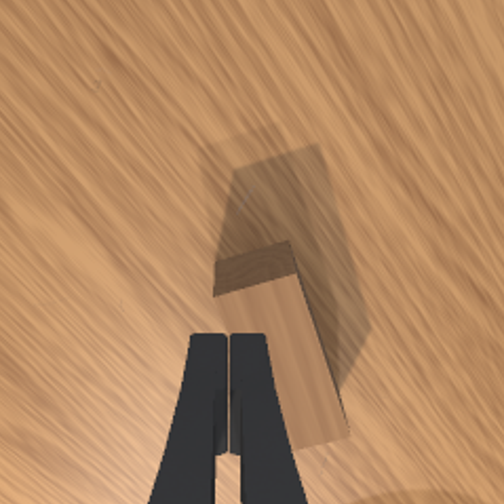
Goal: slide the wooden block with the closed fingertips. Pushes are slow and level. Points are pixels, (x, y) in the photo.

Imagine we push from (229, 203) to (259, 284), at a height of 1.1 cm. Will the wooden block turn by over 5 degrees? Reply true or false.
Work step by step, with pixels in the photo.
In the photo, it goes mostly down.
The center of mass is at (283, 350).
The push's line passes through the center of mass.
Pushing down, through the center of mass, slides it with almost no turn.
Answer: false
